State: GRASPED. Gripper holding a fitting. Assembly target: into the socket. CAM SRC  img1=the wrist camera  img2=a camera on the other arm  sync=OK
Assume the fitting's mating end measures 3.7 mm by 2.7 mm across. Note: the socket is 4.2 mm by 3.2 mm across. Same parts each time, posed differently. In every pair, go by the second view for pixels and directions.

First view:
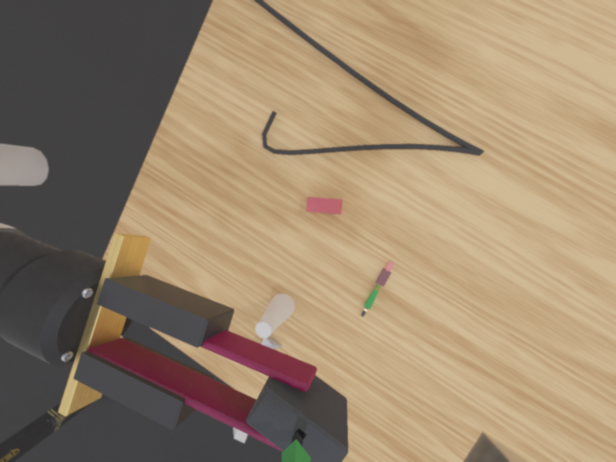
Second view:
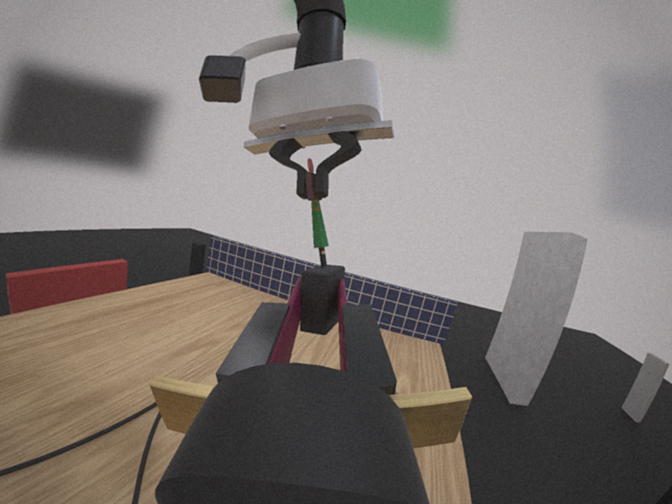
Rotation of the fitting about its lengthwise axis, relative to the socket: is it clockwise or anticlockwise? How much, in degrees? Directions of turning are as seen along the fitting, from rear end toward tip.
Clockwise, 15 degrees

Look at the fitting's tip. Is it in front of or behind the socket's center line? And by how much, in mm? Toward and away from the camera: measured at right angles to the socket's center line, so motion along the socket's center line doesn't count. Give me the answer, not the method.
In front, 0.9 mm

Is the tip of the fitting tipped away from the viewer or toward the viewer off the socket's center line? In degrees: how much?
Toward, 4 degrees

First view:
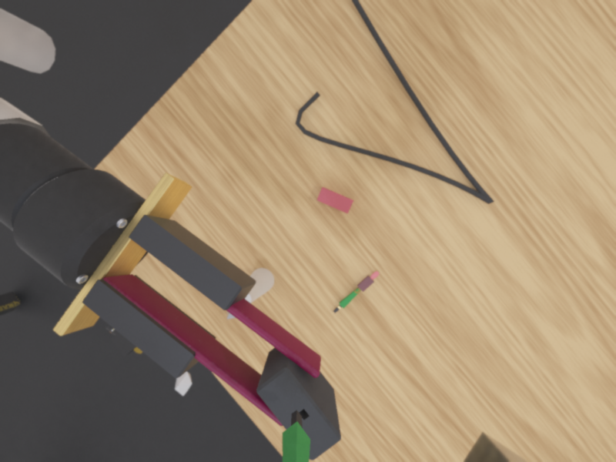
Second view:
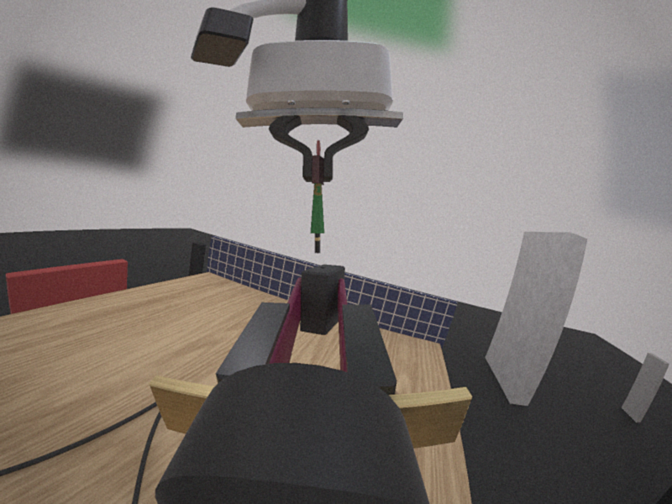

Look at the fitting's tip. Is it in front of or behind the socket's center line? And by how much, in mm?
In front, 5.9 mm

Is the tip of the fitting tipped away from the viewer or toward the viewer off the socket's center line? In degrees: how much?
0 degrees

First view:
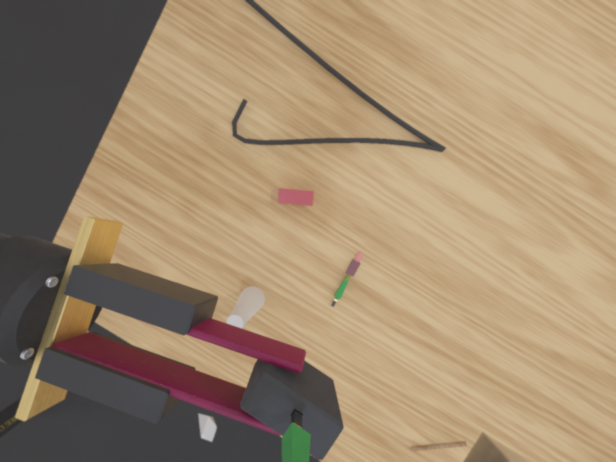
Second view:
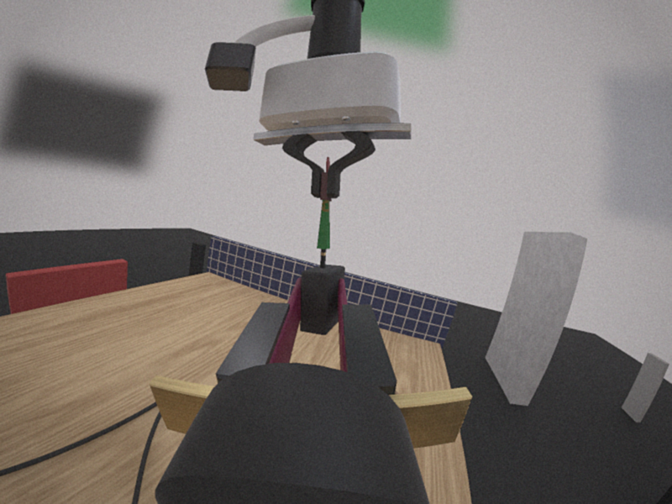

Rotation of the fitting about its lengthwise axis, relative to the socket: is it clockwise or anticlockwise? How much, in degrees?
0 degrees

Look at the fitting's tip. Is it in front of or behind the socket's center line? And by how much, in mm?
0.0 mm

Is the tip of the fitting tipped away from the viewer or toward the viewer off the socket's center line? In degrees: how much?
0 degrees

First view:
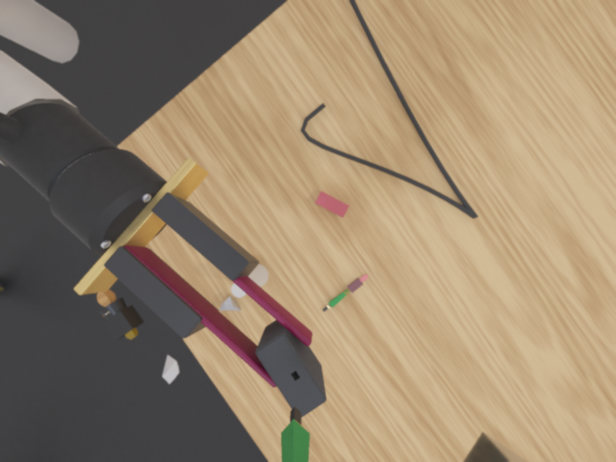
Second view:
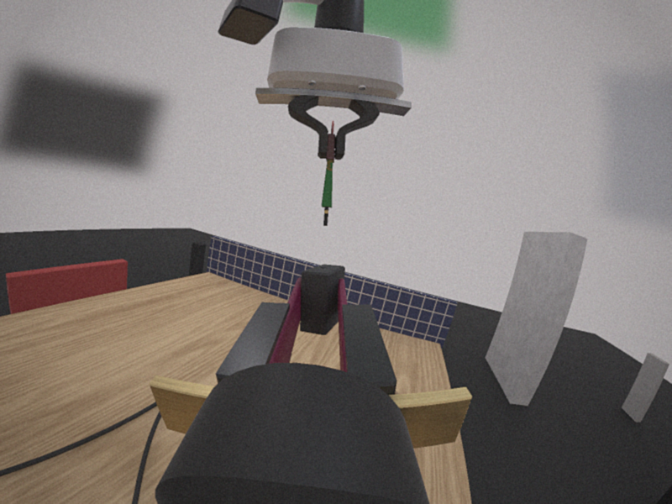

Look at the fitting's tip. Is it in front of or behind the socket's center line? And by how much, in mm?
Behind, 1.4 mm

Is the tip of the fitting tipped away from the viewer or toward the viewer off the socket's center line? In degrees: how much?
Toward, 2 degrees

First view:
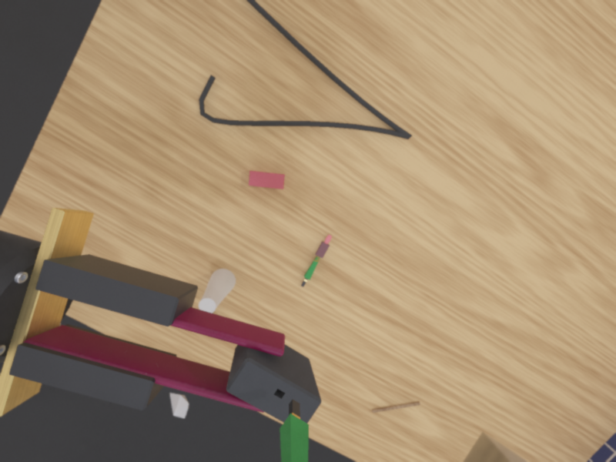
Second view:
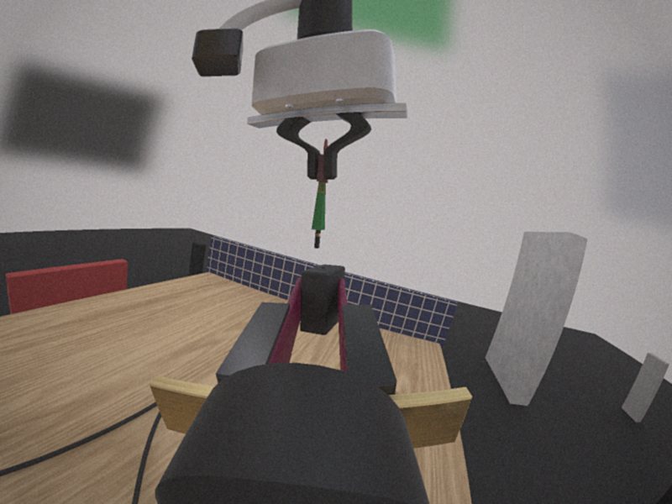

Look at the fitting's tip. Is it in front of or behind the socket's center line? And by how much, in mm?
Behind, 4.5 mm

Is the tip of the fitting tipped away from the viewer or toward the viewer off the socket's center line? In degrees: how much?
Away, 5 degrees

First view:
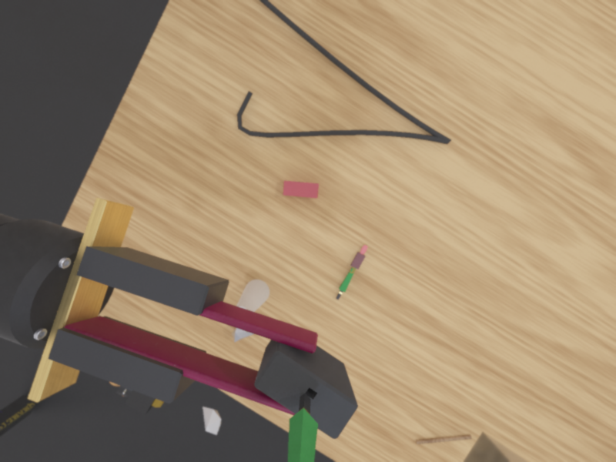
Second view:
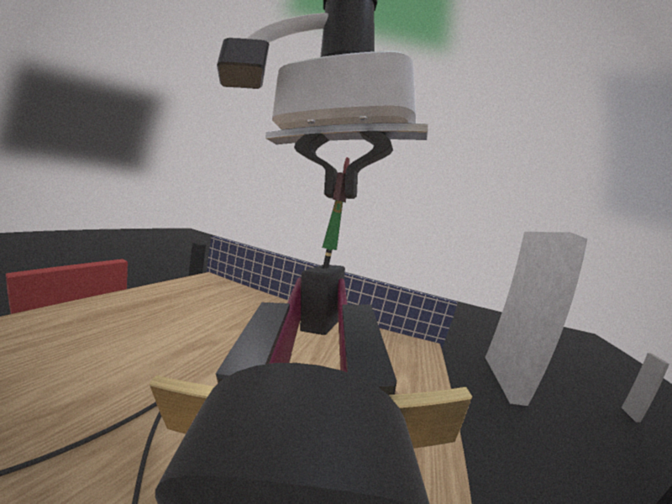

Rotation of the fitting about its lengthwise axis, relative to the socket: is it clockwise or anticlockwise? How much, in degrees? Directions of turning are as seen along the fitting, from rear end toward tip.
Clockwise, 16 degrees

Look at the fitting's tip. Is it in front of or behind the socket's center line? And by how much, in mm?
In front, 1.9 mm

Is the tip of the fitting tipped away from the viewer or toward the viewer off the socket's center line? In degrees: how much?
Away, 1 degree
